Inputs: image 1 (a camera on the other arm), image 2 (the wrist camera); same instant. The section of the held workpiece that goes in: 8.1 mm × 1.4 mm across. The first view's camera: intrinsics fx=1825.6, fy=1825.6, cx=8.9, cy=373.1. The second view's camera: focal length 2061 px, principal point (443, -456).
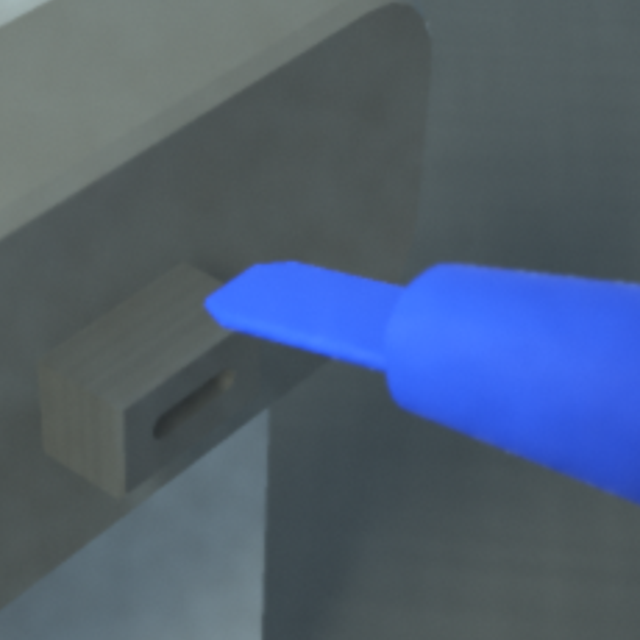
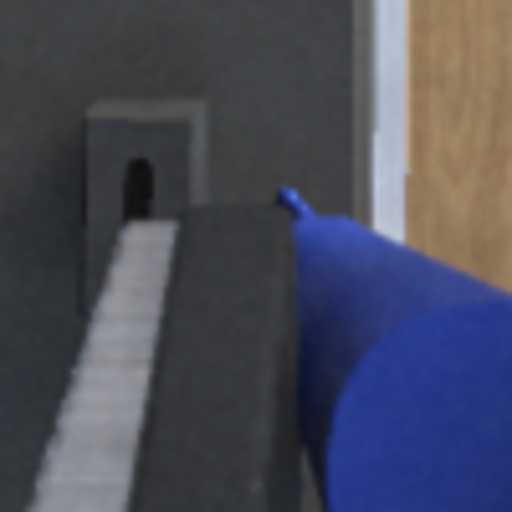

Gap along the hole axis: 2.7 mm
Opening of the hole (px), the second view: (137, 215)
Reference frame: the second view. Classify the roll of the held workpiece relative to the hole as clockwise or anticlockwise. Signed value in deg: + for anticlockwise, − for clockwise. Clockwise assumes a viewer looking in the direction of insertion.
0
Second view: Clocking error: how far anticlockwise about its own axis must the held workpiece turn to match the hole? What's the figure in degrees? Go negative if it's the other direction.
0
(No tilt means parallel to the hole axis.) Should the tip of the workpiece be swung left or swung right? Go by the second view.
It should be swung right.
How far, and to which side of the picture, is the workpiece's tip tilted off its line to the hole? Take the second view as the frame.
15° to the left
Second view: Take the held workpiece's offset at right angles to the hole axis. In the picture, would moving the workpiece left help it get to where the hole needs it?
Yes
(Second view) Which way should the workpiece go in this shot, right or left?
It should go left.
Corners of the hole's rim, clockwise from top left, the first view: (153, 421), (234, 361), (234, 385), (153, 444)
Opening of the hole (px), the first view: (194, 402)
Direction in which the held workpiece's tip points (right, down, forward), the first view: [-0.65, -0.22, 0.73]
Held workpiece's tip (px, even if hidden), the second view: (279, 235)
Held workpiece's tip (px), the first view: (232, 287)
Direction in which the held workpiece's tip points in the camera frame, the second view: [-0.25, 0.12, 0.96]
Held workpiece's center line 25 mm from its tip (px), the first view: (546, 367)
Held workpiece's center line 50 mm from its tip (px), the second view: (438, 418)
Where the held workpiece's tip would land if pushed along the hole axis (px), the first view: (203, 272)
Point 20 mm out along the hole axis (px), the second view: (95, 272)
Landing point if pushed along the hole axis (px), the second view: (281, 228)
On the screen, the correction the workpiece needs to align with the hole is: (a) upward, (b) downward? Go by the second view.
(a) upward
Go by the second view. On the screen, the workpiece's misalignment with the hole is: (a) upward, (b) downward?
(b) downward
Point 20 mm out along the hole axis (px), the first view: (418, 532)
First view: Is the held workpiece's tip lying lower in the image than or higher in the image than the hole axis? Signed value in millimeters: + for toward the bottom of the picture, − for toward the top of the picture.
-8.5
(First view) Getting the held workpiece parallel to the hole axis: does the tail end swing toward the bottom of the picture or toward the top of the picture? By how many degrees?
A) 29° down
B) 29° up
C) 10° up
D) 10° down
D
